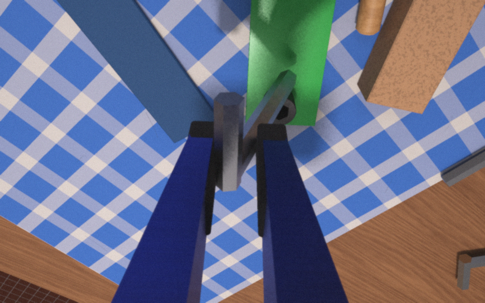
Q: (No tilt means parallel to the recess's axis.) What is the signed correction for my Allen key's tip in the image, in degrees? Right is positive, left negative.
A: -19°
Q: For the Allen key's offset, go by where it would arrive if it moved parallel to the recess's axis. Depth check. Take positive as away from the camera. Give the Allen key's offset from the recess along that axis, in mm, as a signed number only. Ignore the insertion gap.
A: -17.5
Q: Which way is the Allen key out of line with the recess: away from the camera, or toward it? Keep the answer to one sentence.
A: It is out of line toward the camera.
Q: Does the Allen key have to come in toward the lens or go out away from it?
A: out
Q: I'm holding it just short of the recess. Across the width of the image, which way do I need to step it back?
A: To the left.
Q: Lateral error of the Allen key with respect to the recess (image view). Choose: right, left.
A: Right
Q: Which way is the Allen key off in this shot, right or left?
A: It's off to the right.
